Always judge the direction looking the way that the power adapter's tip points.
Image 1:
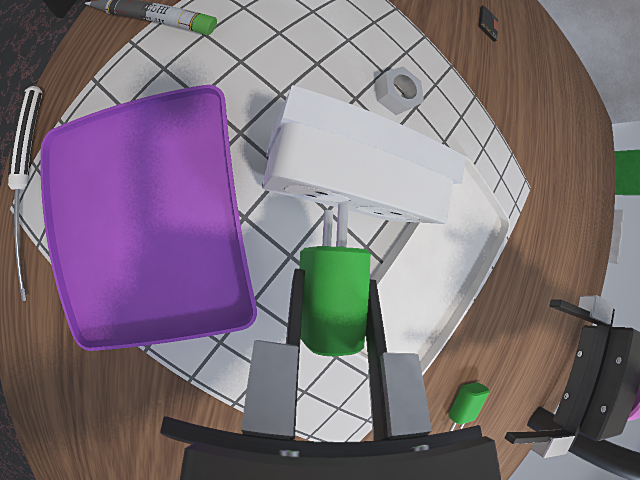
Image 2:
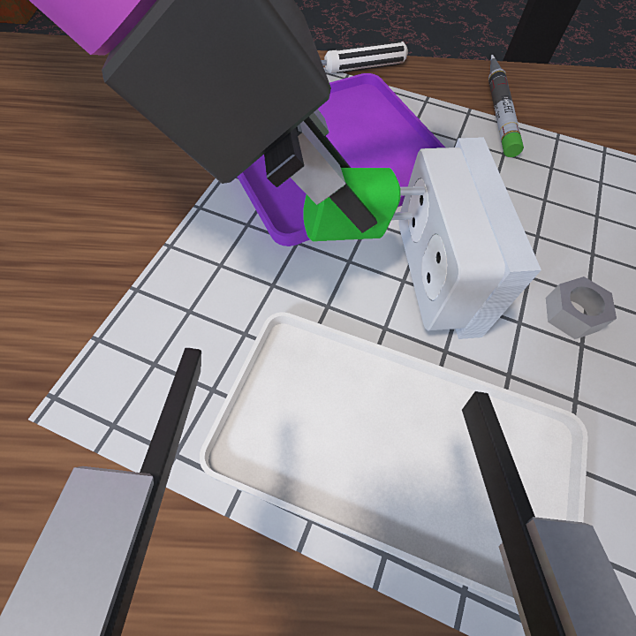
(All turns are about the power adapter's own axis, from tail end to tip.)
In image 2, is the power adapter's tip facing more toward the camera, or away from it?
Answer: away
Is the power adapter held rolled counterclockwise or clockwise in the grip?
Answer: clockwise
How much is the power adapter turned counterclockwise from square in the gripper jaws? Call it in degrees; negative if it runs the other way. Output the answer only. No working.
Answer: -9
